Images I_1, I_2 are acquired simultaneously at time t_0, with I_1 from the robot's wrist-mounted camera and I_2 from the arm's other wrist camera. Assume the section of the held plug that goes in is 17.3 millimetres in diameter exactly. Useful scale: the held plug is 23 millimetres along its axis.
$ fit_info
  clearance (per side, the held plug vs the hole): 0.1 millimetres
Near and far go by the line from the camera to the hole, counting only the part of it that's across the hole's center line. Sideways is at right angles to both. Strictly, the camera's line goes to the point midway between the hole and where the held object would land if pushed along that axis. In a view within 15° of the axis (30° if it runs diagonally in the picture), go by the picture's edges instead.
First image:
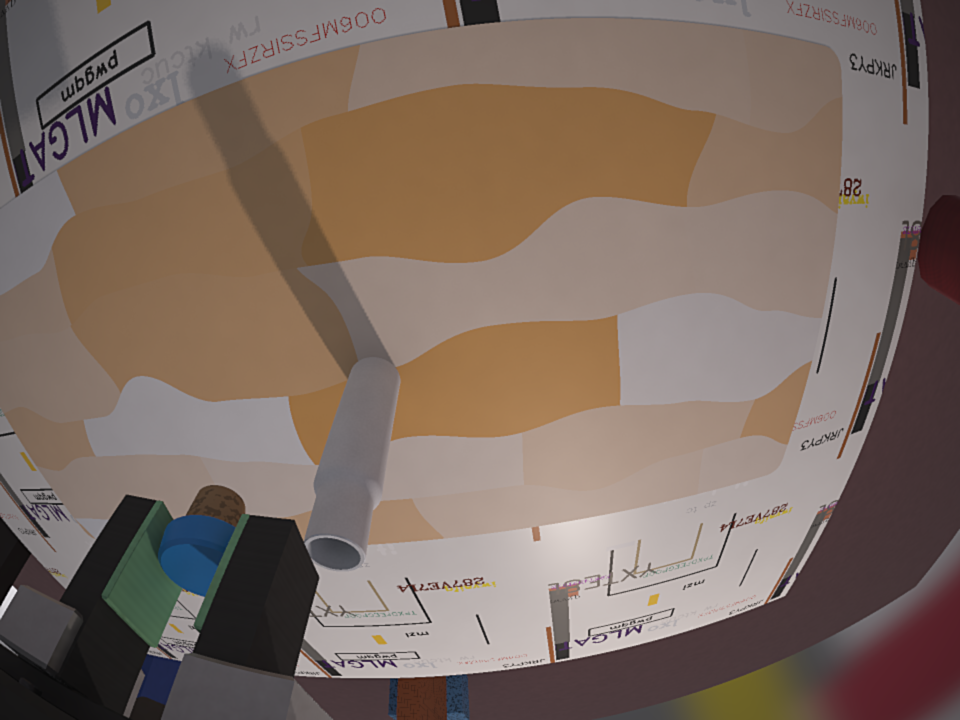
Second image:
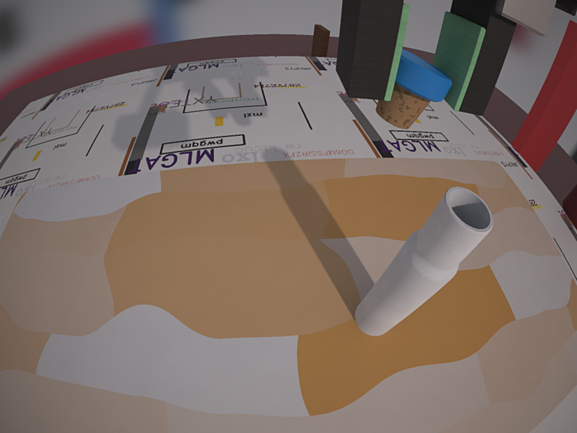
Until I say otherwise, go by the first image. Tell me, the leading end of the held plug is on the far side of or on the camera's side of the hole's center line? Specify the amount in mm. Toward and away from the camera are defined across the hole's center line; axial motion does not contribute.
19 mm to the camera's side
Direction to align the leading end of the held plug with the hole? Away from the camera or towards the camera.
Away
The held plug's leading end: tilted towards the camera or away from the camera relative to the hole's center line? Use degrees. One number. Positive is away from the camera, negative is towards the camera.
5
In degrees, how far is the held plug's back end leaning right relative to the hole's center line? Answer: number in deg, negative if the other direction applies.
9
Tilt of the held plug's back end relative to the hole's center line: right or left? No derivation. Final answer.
Right
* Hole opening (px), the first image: [333, 554]
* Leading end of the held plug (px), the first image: [220, 503]
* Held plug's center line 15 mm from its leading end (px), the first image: [210, 546]
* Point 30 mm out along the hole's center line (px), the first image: [317, 637]
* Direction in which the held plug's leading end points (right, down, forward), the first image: [-0.23, -0.48, 0.85]
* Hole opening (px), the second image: [470, 208]
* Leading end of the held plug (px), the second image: [392, 117]
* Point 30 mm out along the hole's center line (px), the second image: [517, 137]
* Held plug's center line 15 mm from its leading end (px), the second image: [411, 82]
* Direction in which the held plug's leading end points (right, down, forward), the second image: [-0.25, 0.62, 0.74]
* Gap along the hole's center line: 10 mm
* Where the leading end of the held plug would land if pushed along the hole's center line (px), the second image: [385, 139]
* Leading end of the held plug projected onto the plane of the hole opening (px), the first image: [233, 477]
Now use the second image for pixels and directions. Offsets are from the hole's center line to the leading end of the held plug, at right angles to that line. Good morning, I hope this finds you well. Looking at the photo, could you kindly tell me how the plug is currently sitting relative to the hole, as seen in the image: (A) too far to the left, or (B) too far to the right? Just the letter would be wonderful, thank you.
A
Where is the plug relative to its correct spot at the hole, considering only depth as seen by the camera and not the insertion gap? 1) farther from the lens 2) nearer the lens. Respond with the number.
1
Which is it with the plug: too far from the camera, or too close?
Too far from the camera, 11 mm.
